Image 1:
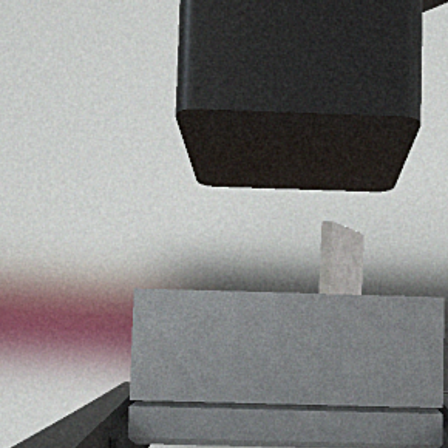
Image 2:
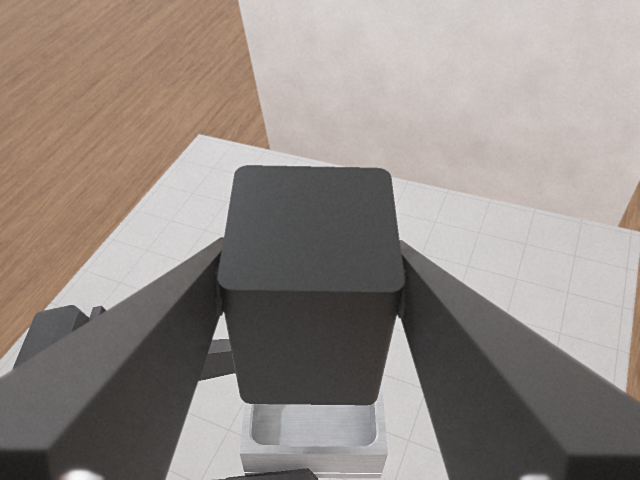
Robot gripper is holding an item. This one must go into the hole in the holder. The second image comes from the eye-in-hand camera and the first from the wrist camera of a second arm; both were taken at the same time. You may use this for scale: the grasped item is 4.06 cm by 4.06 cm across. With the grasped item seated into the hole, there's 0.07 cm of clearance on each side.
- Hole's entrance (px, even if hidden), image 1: [289, 316]
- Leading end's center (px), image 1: [297, 156]
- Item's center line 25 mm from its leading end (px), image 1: [300, 25]
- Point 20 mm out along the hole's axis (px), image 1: [291, 209]
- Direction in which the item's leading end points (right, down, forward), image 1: [-0.02, 1.00, -0.08]
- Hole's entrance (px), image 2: [314, 385]
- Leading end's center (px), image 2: [309, 343]
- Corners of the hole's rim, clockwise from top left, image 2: [259, 334], [370, 335], [377, 444], [250, 443]
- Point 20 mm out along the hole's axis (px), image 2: [315, 357]
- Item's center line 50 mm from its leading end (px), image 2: [312, 235]
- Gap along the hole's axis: 29.7 mm
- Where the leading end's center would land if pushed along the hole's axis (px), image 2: [309, 387]
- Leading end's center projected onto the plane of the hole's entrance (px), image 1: [293, 314]
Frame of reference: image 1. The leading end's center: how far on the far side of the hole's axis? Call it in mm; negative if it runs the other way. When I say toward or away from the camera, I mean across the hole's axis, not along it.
-1.8
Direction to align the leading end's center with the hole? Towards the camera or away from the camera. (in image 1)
Away
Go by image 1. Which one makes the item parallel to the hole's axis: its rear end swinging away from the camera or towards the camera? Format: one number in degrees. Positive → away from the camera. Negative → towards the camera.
0
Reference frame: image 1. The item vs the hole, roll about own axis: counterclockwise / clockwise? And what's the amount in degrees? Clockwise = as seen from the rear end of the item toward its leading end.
0°
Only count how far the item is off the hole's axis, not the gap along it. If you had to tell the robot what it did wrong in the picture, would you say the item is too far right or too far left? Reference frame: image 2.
I'd say it's too far left.
